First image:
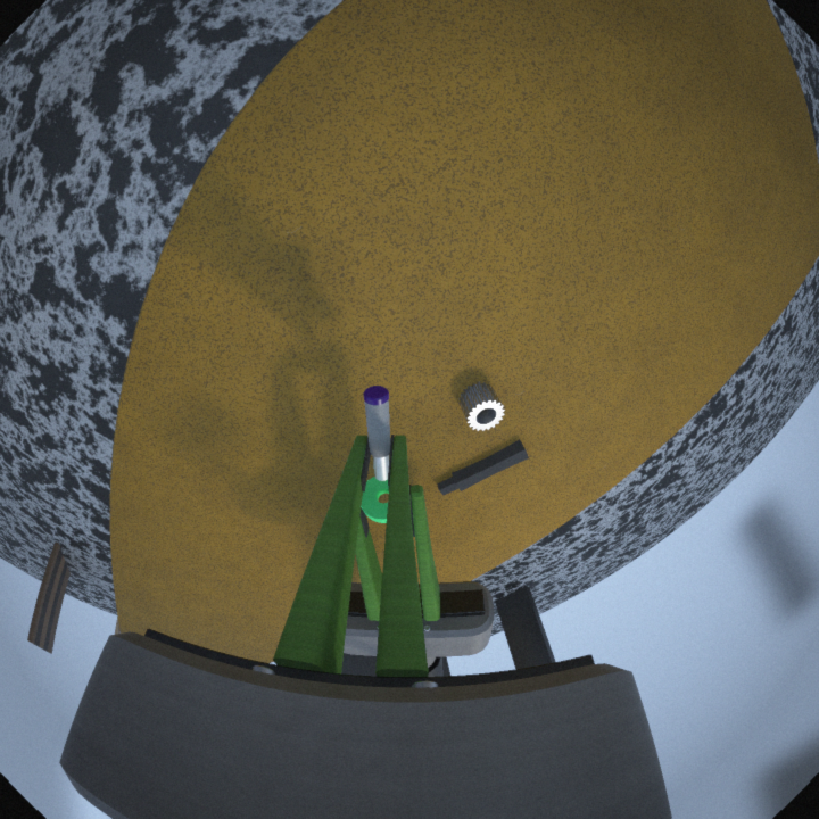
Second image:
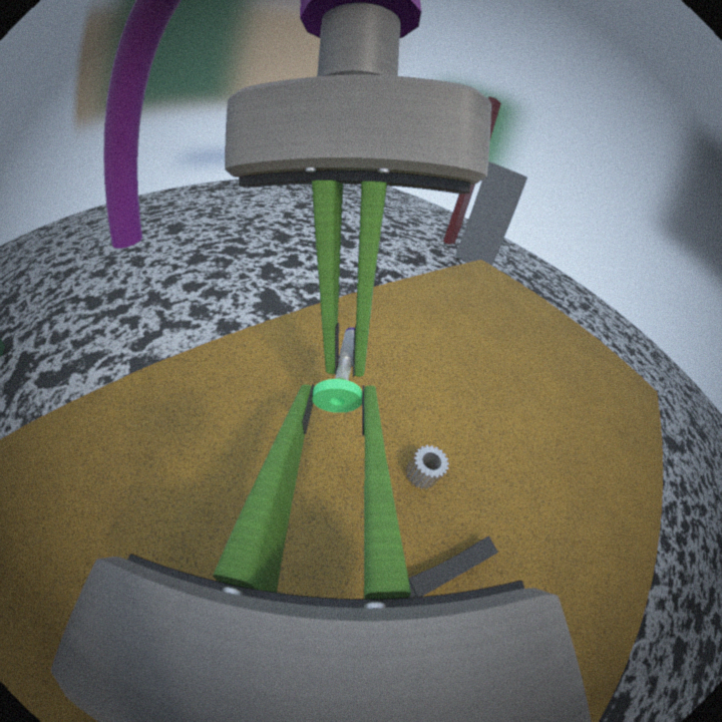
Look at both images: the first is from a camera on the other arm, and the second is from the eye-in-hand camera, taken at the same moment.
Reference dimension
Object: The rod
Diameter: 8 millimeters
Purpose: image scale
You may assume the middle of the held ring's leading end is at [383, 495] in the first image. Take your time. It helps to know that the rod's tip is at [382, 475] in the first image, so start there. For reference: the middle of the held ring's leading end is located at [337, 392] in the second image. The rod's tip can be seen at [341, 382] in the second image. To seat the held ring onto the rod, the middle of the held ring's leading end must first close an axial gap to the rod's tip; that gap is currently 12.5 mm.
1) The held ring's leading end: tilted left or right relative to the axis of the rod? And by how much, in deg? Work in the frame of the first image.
7.3 degrees left
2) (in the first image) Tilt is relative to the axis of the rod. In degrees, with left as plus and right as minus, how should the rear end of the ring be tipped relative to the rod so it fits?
+7.3°
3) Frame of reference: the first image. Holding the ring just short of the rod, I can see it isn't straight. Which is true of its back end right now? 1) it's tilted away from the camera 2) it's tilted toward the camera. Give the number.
1
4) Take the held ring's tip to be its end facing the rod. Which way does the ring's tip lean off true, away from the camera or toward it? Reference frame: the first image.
Toward
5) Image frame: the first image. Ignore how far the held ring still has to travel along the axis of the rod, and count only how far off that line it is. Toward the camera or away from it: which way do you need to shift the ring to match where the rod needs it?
Away
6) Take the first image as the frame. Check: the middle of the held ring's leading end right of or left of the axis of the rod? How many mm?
0.3 mm left
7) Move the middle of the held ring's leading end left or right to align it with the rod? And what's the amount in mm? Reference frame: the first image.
0.3 mm right
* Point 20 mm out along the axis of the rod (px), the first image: [384, 498]
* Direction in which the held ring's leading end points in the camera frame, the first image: [-0.10, -0.62, -0.78]
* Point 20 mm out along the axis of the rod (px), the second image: [335, 407]
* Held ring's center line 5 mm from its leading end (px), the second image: [337, 400]
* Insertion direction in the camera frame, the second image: [0.11, -0.63, 0.77]
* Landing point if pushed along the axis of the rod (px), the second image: [341, 377]
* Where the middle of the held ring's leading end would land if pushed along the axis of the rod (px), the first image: [382, 480]
